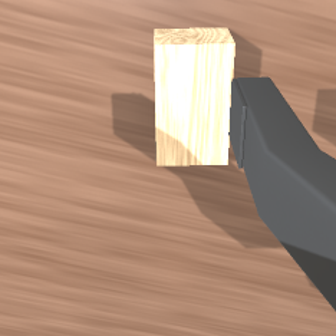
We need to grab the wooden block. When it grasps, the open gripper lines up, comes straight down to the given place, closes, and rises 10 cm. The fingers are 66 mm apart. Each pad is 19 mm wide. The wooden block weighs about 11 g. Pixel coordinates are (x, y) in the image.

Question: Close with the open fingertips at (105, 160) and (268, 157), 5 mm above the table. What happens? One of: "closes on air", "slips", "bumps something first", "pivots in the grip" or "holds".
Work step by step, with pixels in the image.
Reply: Way in: clear.
The fingers overlap it by 9 mm from their tips.
Width at the pads: 26 mm
Once gripped, the pads press on it head-on.
Weight: about 11 g
Center of mass: (191, 97), 24 mm horizontally from the middle of where it's gripped
The pads can hold that.
Answer: holds
